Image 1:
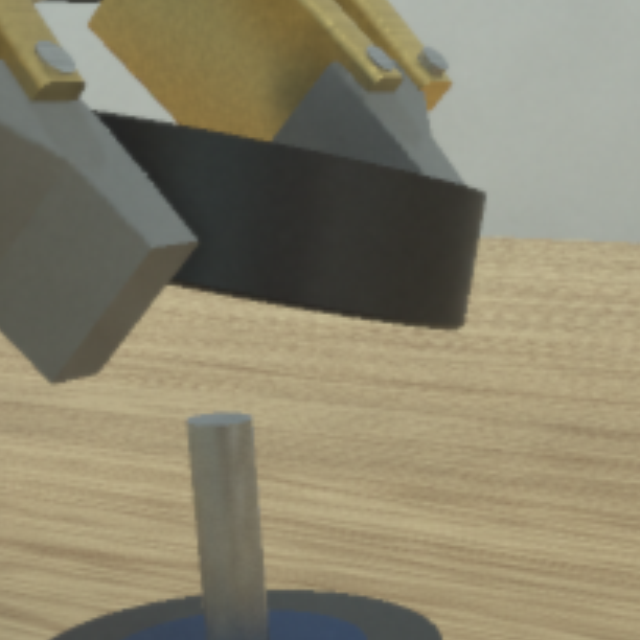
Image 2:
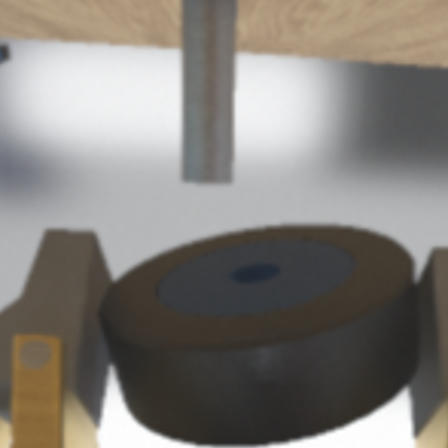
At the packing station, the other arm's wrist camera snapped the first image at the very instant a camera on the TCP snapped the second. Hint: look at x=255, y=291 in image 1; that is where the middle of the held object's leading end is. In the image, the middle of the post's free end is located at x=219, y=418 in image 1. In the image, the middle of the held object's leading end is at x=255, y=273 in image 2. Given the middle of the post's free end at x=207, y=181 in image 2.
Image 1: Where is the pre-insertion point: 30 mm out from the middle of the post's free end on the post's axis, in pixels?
x=198, y=172
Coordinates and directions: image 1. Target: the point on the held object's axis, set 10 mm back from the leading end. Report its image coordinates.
x=266, y=212
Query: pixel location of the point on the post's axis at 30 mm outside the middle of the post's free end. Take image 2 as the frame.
x=205, y=356
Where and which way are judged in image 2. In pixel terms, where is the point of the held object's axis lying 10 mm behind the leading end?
x=263, y=325
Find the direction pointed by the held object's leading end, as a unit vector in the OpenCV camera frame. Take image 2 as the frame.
[-0.13, -0.87, -0.48]
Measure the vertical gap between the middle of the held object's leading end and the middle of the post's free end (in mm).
15 mm
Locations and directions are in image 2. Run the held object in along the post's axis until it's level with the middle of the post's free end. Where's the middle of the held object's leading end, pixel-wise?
x=258, y=183
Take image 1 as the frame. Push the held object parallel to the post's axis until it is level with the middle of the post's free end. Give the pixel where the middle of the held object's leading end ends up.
x=264, y=408
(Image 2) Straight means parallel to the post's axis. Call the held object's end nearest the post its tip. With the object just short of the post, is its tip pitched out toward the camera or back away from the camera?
Out toward the camera
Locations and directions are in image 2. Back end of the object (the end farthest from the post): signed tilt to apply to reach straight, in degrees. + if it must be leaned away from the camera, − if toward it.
-7°
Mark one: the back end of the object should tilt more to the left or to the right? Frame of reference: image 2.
left
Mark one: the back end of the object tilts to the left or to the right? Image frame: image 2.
right
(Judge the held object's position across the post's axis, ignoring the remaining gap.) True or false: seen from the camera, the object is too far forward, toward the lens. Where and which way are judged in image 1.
False
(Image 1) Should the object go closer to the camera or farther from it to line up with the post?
Closer
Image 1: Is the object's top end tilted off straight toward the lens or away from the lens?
Away from the lens, 4 degrees.
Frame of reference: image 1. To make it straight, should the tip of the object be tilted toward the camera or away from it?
The tip should be tilted 4° away from the camera.
